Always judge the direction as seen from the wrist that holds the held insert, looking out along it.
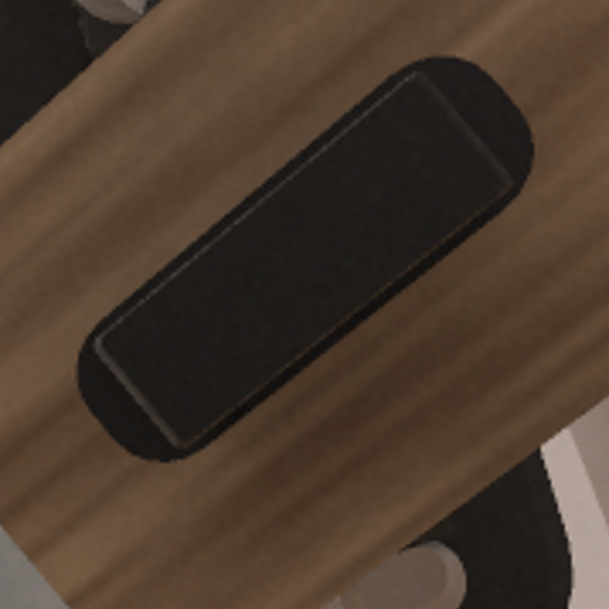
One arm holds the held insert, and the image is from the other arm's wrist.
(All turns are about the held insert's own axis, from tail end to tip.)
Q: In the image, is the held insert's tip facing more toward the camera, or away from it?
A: Toward
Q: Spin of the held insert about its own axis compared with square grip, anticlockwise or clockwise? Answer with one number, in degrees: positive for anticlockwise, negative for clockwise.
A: -20.3
